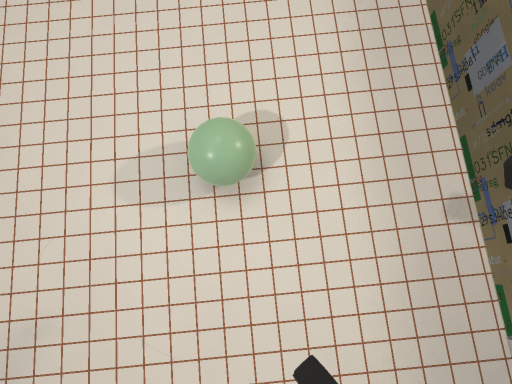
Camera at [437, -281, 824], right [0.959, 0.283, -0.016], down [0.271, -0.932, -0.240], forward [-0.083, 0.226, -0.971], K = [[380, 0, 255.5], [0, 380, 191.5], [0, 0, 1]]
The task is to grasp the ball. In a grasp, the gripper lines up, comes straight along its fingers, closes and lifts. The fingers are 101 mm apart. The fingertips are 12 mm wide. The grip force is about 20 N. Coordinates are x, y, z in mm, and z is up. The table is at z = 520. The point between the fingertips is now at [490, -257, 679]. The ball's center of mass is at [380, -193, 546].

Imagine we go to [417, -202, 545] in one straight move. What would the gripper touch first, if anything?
Nothing
